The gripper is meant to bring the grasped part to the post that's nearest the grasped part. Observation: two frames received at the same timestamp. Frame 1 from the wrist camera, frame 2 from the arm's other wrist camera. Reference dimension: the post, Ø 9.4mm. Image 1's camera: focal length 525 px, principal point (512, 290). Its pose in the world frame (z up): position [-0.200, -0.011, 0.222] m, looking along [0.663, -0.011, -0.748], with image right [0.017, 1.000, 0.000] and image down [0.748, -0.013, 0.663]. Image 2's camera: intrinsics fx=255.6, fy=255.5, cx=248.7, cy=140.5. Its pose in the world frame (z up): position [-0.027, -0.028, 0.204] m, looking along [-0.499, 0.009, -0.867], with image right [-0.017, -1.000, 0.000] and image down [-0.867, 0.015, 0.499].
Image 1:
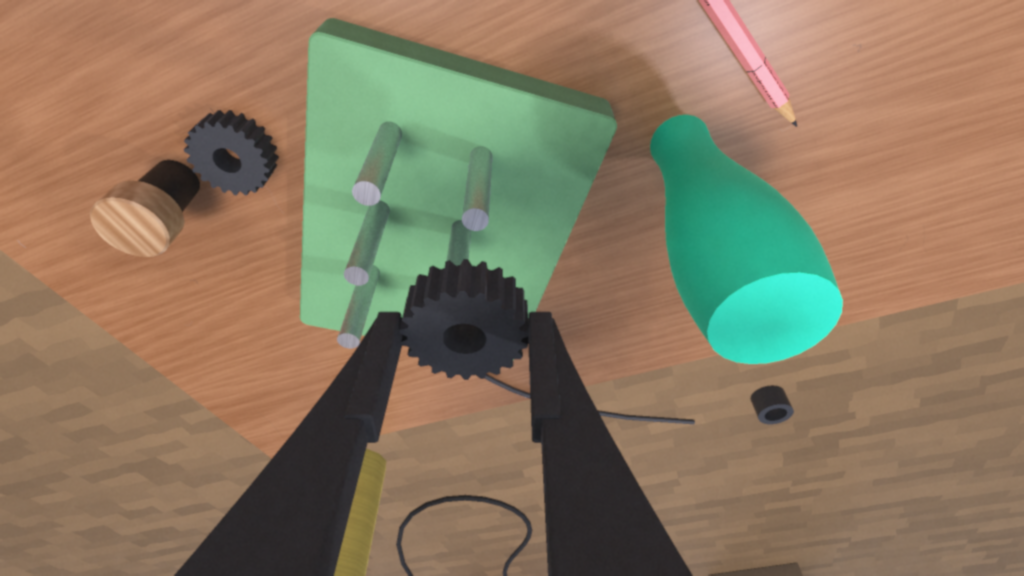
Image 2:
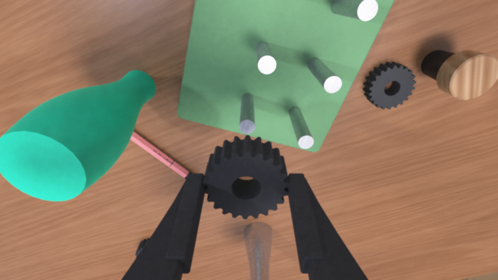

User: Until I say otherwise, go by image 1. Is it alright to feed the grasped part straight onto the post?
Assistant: Yes. It's lined up and straight, so slide it straight on.
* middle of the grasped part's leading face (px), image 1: (467, 306)
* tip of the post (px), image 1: (475, 219)
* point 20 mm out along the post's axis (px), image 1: (472, 254)
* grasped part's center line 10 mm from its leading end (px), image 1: (465, 331)
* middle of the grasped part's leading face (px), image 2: (246, 169)
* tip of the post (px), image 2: (247, 127)
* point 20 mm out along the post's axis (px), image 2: (246, 144)
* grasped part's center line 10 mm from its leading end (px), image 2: (246, 183)
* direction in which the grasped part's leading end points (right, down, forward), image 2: [0.00, -0.50, 0.87]
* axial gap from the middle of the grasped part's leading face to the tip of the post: 43 mm
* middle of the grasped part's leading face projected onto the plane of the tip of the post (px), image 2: (247, 125)
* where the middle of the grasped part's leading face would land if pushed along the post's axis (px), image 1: (475, 221)

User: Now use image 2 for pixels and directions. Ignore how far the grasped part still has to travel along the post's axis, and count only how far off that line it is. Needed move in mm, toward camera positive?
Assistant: -1 mm

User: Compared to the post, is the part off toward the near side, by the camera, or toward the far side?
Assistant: Toward the near side, 1 mm.
